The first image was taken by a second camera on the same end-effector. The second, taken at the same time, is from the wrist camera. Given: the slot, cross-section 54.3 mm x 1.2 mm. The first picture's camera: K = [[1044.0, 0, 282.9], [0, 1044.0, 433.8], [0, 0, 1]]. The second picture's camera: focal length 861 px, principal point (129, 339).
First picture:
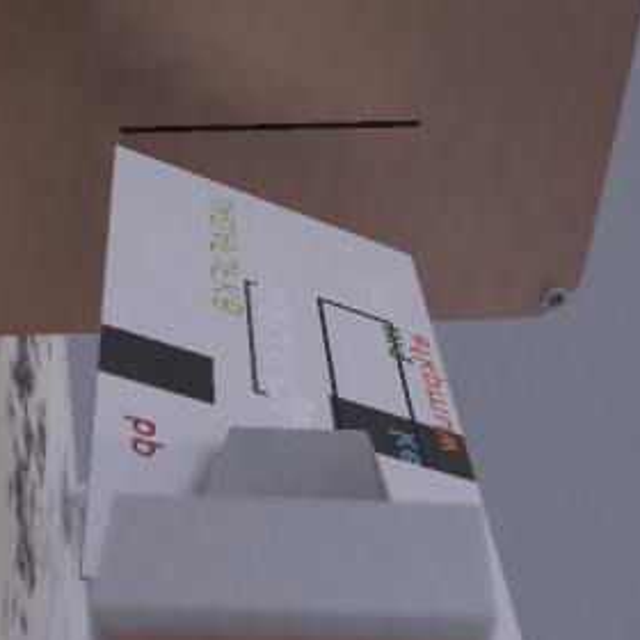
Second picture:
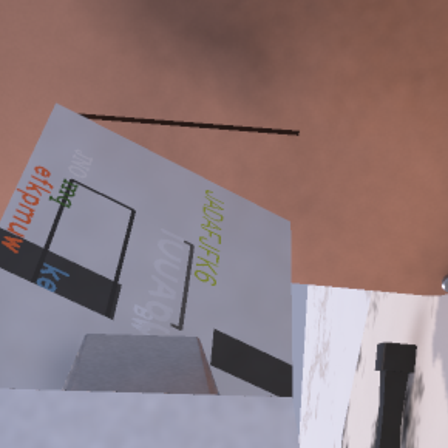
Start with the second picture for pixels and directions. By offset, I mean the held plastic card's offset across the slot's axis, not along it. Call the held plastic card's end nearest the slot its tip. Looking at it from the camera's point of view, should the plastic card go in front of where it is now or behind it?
behind

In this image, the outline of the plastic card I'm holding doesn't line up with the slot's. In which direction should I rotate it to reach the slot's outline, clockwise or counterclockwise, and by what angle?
Counterclockwise, 25°.

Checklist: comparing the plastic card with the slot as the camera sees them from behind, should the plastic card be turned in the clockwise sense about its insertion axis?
No

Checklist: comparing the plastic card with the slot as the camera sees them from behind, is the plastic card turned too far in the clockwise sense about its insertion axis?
Yes

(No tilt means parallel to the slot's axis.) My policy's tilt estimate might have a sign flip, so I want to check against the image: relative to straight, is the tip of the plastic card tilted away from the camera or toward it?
The tip is tilted away from the camera.

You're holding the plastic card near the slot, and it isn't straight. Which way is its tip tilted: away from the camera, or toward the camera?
away

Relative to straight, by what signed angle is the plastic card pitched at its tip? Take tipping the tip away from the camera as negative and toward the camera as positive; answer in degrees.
-3°

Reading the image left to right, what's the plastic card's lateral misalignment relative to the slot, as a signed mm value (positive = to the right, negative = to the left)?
+1.2 mm

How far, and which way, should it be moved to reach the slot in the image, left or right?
1.2 mm left

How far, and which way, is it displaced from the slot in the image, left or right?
1.2 mm right

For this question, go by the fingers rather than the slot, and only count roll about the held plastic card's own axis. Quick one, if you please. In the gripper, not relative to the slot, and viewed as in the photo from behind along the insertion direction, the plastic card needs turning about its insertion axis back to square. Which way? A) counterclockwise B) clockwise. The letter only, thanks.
A

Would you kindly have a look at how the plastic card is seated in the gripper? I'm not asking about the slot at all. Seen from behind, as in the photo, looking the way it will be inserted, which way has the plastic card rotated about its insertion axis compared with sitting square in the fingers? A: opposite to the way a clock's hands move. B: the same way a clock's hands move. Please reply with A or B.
B
